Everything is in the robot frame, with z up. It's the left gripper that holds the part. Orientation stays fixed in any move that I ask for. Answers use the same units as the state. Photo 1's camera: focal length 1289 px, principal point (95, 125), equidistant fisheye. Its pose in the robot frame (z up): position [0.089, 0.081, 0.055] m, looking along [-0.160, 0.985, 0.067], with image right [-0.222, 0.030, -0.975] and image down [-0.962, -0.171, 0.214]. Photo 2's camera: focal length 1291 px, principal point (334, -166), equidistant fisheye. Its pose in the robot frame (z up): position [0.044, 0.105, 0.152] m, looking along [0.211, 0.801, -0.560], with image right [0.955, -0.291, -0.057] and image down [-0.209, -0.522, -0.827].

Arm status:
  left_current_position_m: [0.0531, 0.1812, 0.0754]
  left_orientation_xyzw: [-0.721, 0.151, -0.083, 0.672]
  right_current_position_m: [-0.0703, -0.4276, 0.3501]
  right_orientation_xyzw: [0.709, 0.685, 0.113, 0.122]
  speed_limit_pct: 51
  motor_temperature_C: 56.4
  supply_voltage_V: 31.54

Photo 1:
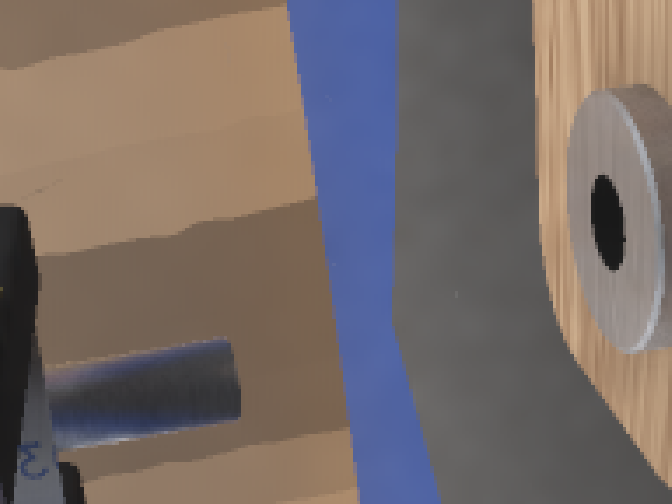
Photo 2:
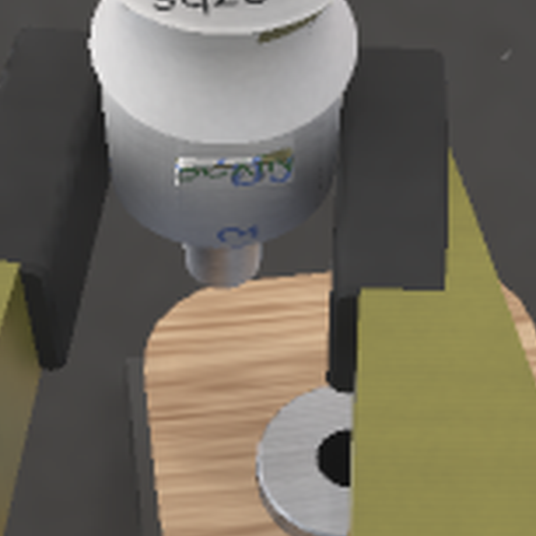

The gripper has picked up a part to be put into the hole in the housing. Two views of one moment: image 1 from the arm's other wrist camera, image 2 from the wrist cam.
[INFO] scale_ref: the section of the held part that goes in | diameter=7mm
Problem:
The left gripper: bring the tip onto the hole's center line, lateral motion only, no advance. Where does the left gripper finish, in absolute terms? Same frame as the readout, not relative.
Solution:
[0.0645, 0.1729, 0.0742]

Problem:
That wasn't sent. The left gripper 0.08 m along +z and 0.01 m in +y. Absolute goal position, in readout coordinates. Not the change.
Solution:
[0.0531, 0.1912, 0.1554]
